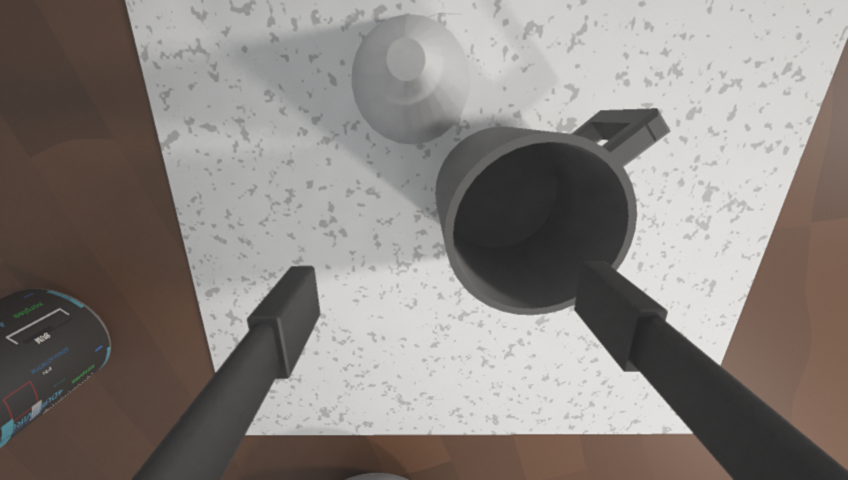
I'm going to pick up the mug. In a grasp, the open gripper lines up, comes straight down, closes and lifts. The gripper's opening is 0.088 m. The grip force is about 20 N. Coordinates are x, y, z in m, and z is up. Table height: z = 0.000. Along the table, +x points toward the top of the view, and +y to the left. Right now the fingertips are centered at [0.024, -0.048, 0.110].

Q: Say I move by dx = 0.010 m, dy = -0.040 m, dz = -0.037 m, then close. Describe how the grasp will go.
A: It's held firmly, and lifts cleanly.
